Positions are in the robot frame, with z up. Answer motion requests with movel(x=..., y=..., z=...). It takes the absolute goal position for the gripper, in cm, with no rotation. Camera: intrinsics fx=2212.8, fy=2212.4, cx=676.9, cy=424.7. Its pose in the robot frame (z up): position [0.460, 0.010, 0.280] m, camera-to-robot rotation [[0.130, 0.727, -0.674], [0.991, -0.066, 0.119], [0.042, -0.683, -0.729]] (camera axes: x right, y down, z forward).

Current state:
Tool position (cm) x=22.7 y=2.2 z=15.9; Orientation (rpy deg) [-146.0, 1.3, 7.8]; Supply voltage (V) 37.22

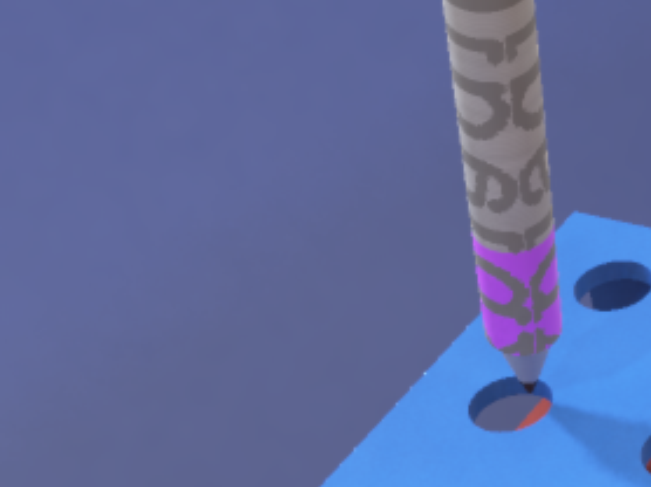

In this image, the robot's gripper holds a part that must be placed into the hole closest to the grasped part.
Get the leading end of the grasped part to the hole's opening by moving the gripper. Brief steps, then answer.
Now at x=22.7 y=2.2 z=15.9
Move by x=0.0 y=-0.3 z=-0.2
x: 22.7 + 0.0 = 22.7
y: 2.2 - 0.3 = 1.9
z: 15.9 - 0.2 = 15.7
=> movel(x=22.7, y=1.9, z=15.7)

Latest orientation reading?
[-146.0, 1.3, 7.8]

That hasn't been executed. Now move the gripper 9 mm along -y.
movel(x=22.7, y=1.3, z=15.9)
